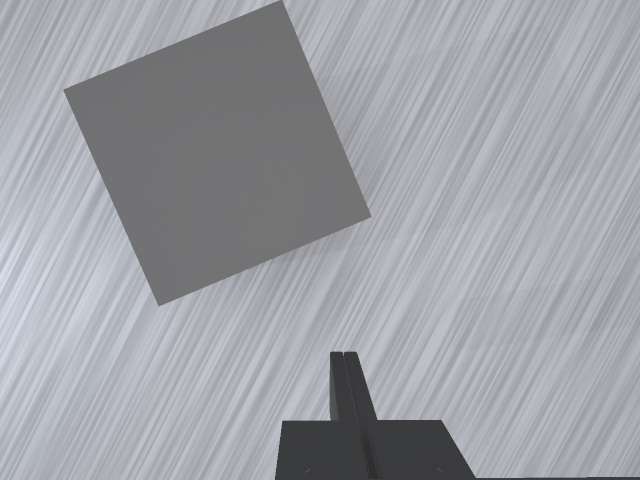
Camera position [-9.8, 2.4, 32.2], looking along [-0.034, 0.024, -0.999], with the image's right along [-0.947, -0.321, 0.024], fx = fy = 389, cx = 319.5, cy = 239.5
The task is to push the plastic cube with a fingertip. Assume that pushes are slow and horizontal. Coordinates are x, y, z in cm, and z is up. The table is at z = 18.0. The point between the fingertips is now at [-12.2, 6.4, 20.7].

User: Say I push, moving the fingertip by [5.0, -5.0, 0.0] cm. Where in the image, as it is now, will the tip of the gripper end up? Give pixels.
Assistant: [235, 166]

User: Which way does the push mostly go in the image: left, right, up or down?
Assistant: up

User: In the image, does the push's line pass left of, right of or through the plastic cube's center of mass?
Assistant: Through it

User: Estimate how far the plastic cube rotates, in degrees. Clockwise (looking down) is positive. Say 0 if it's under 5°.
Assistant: 0

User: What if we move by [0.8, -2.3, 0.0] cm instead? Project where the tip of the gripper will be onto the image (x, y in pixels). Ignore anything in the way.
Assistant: [342, 299]

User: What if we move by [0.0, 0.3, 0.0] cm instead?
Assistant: [339, 387]

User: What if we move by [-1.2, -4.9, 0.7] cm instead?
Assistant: [441, 237]

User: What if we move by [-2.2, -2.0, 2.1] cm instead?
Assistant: [458, 362]
